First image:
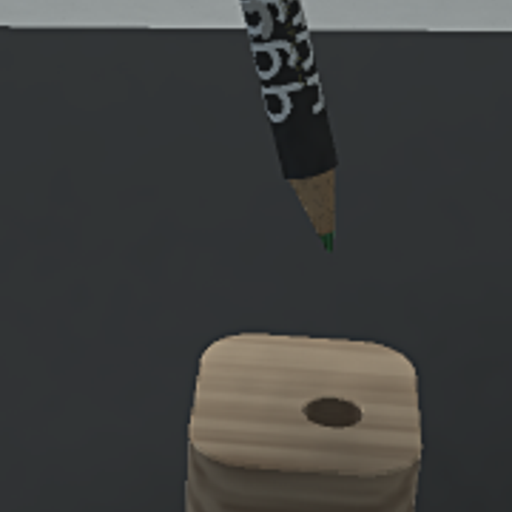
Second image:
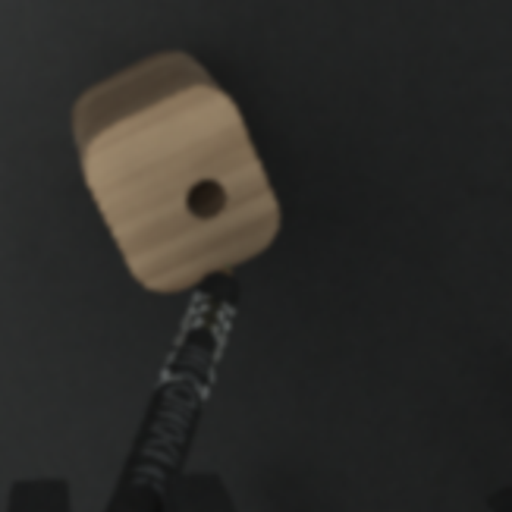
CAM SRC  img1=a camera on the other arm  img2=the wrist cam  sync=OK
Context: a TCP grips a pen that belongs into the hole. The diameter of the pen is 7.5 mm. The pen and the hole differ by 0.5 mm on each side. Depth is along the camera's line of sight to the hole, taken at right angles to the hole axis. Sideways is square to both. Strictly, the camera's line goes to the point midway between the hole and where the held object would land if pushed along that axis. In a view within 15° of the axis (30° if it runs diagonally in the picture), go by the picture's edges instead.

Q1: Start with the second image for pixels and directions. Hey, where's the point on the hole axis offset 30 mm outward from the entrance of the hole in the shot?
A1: (235, 248)
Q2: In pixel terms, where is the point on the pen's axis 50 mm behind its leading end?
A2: (181, 392)
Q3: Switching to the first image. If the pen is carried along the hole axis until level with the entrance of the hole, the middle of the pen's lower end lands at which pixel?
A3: (315, 423)
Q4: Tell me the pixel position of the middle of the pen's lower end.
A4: (330, 251)
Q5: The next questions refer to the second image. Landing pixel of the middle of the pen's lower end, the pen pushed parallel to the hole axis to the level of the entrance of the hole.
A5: (202, 219)
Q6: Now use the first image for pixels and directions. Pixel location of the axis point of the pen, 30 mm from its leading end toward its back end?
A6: (278, 32)
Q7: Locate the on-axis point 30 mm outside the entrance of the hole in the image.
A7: (350, 222)
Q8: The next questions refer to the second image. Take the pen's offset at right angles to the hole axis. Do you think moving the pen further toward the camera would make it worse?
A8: No
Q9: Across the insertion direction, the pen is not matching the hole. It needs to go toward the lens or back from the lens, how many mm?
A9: Toward the lens, 3 mm.
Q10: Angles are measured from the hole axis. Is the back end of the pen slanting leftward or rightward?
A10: It slants leftward.
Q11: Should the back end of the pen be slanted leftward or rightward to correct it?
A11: It should be slanted rightward.
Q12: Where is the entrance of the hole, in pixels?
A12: (206, 199)
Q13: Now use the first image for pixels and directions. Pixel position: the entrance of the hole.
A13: (333, 411)
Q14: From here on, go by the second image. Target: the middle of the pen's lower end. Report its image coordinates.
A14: (227, 265)
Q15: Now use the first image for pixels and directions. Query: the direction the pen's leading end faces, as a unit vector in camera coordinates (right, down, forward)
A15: [0.24, 0.90, 0.37]
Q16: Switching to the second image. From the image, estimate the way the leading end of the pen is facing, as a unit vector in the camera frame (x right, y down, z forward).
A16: [0.29, -0.44, 0.85]
